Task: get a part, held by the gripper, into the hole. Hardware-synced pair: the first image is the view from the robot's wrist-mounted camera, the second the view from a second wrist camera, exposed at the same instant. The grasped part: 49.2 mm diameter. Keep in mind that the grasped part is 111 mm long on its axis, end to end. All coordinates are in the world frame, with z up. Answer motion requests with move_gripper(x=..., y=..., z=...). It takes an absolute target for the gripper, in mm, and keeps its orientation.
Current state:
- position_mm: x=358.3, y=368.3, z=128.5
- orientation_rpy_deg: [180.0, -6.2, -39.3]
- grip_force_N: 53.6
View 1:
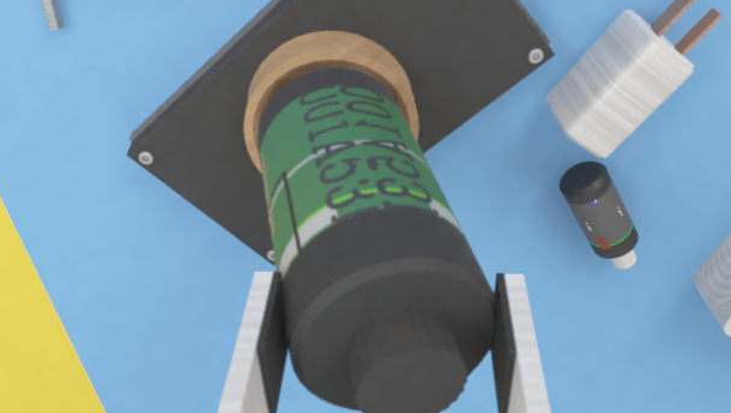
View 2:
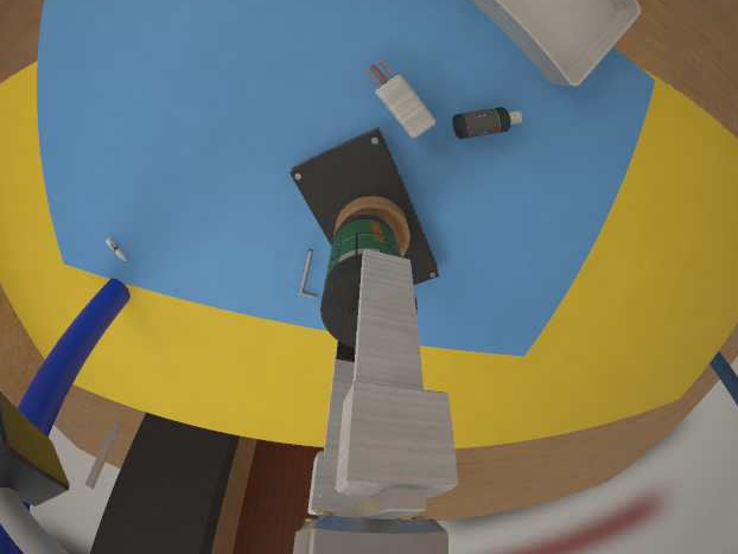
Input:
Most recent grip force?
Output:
53.6 N

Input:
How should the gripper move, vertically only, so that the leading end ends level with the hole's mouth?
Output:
move_gripper(x=358.3, y=368.3, z=117.9)
